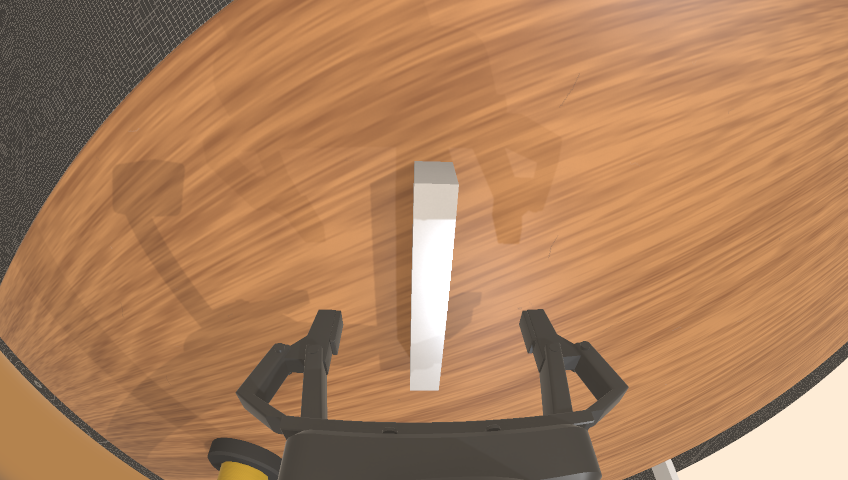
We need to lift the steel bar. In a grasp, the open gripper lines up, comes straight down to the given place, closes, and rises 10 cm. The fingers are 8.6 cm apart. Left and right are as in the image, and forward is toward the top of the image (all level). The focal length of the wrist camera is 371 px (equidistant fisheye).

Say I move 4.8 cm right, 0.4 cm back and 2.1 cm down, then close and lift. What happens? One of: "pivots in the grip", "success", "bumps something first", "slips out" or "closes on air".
bumps something first
